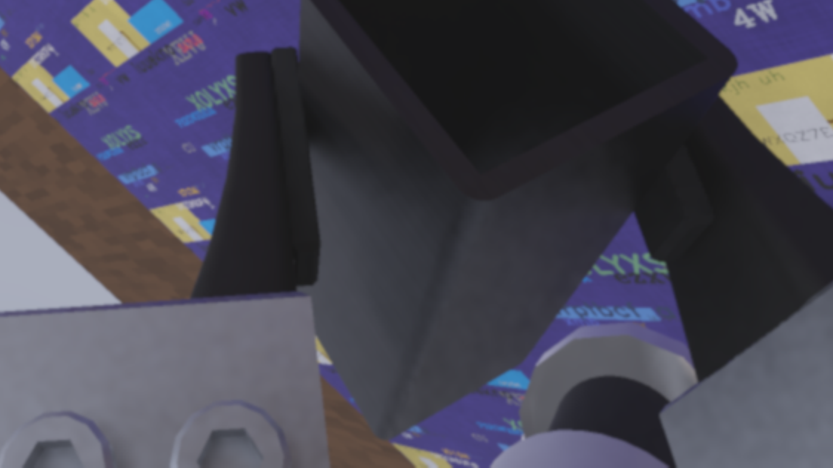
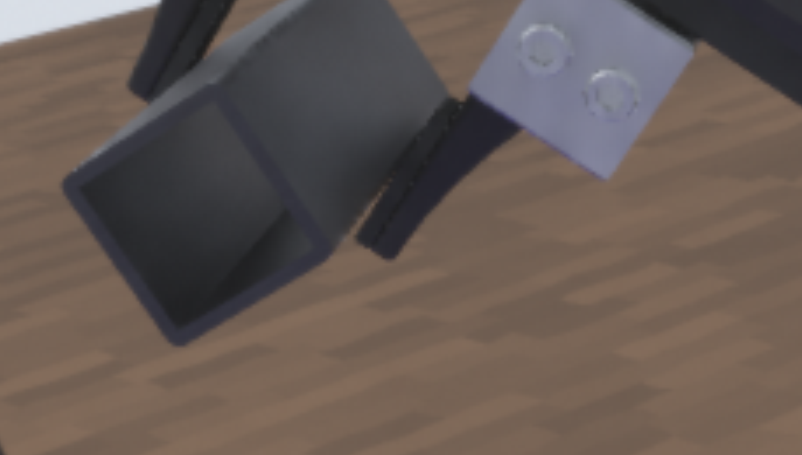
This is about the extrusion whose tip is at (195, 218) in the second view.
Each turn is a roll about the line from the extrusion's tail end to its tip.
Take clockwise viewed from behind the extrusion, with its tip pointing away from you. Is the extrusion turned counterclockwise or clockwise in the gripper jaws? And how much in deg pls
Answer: 24 degrees counterclockwise
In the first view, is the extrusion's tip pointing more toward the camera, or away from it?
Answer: Away
